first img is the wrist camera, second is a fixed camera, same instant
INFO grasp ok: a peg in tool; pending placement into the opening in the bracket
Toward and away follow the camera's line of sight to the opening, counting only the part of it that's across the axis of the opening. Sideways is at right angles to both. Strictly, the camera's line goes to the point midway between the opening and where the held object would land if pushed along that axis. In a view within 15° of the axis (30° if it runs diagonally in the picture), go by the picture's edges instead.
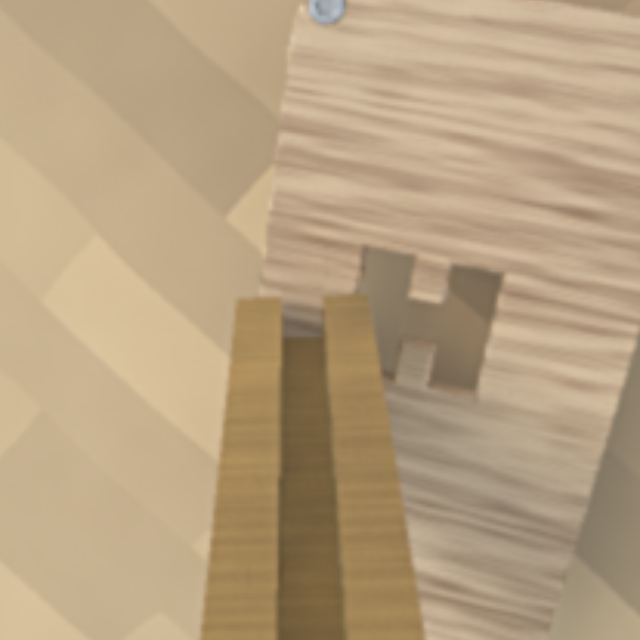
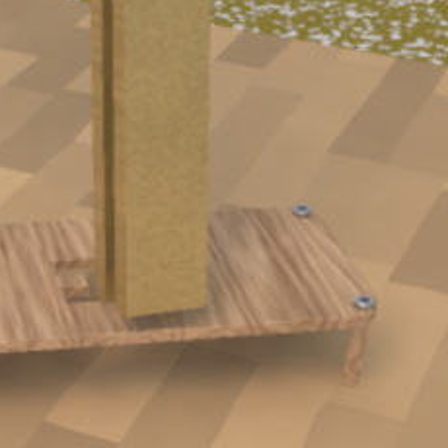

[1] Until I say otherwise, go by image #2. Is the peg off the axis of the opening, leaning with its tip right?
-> yes
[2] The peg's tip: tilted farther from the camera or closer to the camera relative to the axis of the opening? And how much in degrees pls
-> closer, 14°
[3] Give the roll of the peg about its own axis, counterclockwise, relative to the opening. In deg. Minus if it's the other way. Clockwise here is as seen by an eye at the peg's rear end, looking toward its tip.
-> 9
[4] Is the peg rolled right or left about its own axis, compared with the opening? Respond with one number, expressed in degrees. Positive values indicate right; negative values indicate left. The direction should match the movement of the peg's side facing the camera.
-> 9
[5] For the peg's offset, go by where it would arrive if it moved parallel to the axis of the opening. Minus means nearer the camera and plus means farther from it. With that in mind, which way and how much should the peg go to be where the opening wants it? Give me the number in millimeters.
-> +16.6 mm
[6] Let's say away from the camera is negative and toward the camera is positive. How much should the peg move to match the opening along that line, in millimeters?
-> -16.6 mm
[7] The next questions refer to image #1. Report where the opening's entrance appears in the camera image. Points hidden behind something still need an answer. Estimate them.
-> (420, 325)
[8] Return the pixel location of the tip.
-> (303, 355)
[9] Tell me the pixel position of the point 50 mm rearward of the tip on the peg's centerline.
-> (308, 497)
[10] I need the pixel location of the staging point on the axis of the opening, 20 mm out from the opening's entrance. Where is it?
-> (403, 369)
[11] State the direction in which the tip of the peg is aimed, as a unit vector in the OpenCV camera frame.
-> [0.02, -0.47, 0.88]
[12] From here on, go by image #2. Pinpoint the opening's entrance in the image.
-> (101, 277)
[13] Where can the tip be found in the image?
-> (149, 300)
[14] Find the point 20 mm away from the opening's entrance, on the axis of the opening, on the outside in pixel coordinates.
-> (105, 216)
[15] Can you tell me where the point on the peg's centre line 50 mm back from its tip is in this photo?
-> (149, 121)
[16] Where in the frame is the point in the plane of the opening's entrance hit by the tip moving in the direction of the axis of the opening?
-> (148, 310)
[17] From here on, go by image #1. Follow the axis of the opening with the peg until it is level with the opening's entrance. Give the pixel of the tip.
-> (308, 348)
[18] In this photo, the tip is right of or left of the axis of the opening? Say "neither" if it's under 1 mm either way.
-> left
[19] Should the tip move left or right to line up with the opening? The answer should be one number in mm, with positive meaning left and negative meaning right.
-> -16.5
